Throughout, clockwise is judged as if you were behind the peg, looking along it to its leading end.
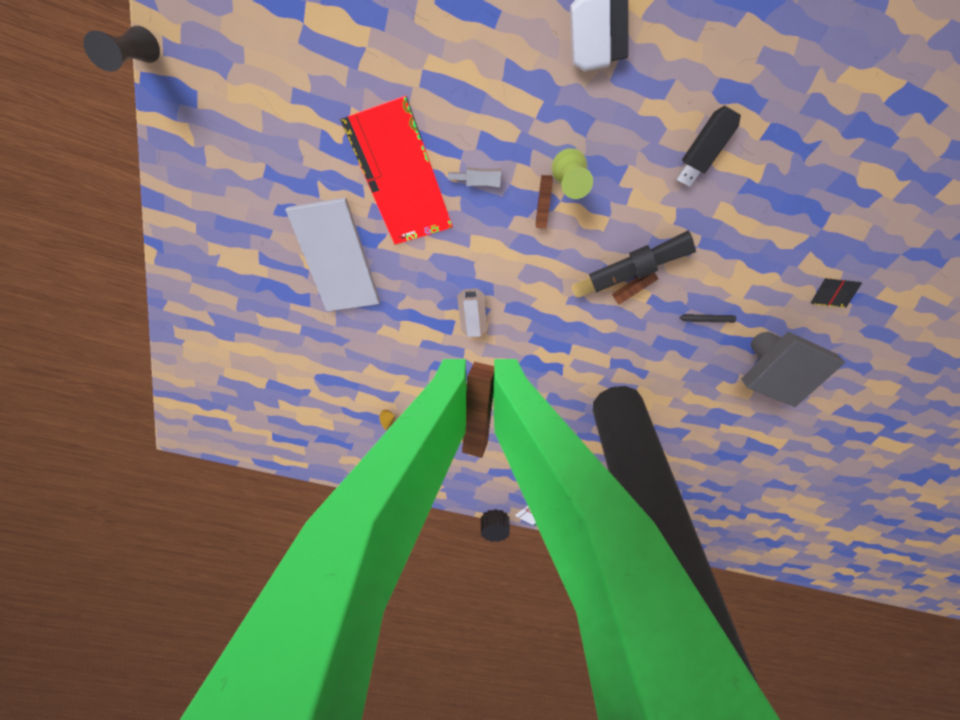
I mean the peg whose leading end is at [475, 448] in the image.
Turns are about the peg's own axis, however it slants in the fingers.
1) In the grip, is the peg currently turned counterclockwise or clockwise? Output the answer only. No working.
clockwise
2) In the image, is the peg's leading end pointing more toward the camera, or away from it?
away
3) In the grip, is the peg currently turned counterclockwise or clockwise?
clockwise
